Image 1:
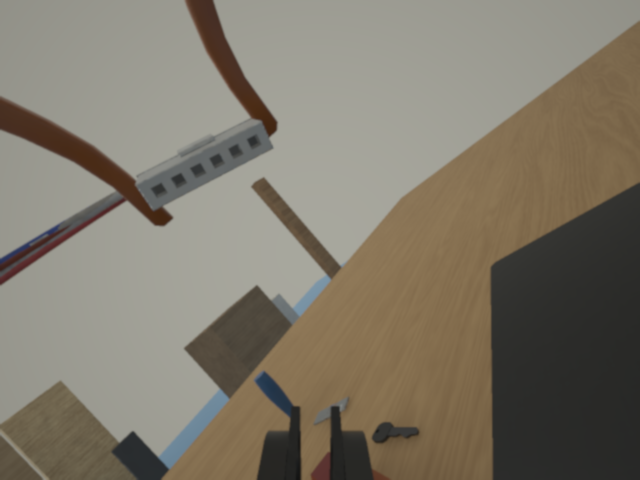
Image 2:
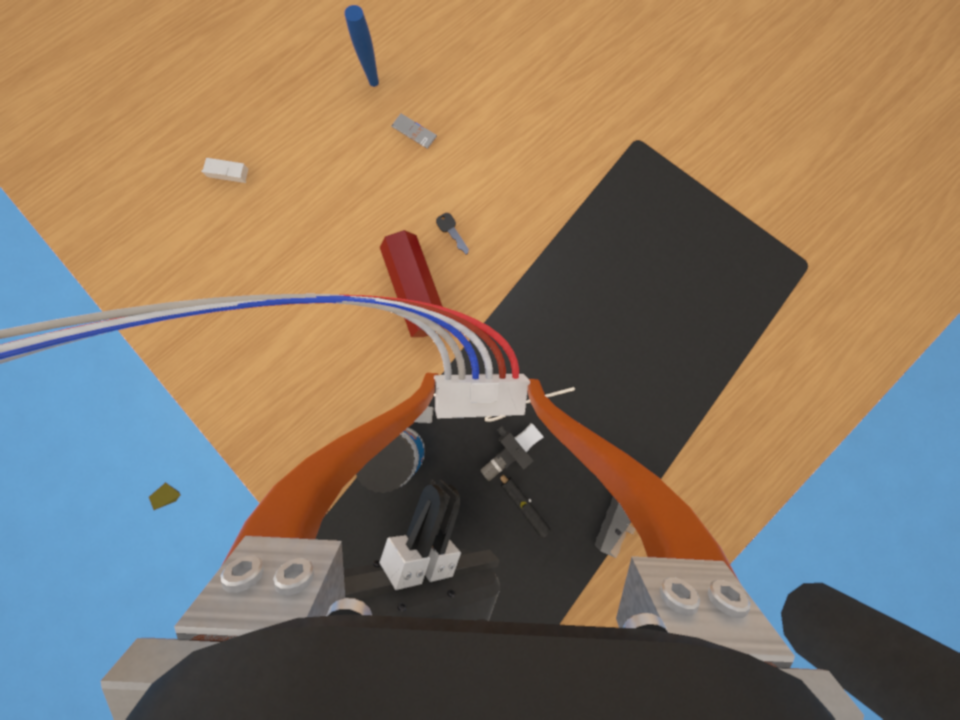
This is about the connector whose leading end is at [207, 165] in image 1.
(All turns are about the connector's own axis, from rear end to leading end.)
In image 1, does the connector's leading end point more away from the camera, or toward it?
toward

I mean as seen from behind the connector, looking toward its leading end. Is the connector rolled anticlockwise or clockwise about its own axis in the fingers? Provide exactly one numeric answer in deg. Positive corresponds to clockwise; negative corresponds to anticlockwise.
-12
